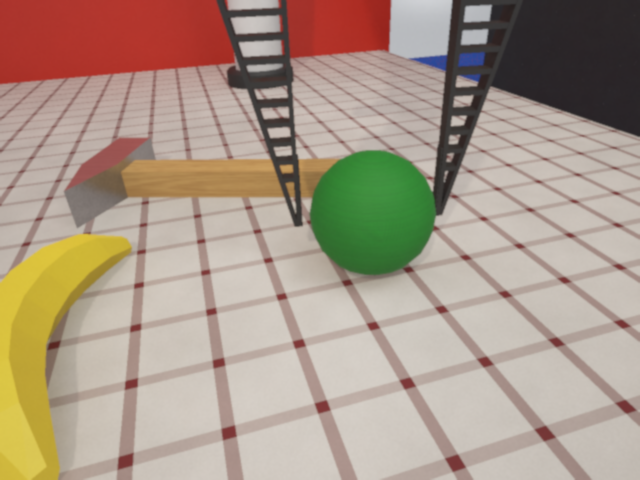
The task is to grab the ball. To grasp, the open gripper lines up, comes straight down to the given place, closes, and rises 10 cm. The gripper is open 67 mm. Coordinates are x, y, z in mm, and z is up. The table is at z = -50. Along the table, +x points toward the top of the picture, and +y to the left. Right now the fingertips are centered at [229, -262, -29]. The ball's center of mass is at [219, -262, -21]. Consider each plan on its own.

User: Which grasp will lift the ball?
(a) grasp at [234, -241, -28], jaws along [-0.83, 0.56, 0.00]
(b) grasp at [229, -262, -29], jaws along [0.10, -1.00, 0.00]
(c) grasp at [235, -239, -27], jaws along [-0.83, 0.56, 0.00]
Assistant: (b)

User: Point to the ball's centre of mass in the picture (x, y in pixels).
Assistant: [371, 213]
